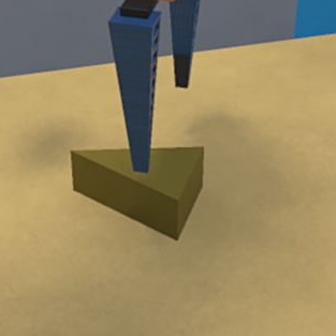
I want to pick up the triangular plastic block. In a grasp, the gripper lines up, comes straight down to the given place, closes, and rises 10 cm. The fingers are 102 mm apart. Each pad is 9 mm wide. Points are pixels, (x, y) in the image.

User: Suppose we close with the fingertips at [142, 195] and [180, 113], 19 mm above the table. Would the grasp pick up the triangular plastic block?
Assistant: No
